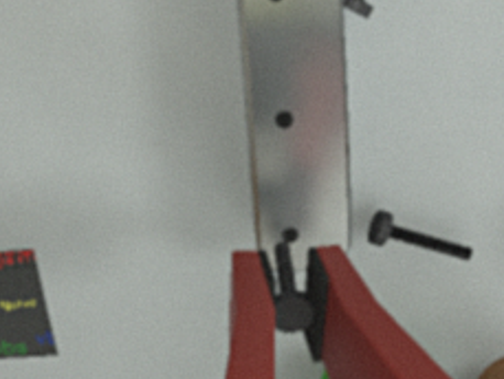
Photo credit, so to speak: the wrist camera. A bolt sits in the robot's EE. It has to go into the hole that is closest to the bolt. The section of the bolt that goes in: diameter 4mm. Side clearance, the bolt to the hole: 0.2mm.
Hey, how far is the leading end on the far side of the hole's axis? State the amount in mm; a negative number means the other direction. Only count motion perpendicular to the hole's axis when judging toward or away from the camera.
1.2
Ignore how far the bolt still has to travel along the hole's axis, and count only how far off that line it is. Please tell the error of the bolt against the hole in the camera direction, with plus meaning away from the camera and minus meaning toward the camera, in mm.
+1.2 mm
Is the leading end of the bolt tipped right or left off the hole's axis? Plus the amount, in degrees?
right, 1 deg
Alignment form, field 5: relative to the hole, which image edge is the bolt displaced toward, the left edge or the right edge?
Left edge
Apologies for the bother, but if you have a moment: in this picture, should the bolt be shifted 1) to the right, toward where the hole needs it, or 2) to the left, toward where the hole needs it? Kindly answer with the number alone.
1
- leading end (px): (281,248)
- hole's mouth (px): (290,235)
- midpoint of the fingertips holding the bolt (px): (284,289)
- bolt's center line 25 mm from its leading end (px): (289,303)
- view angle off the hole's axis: 28 deg
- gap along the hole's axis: 3.5 mm
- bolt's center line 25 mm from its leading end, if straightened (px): (292,301)
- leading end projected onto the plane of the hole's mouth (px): (280,242)
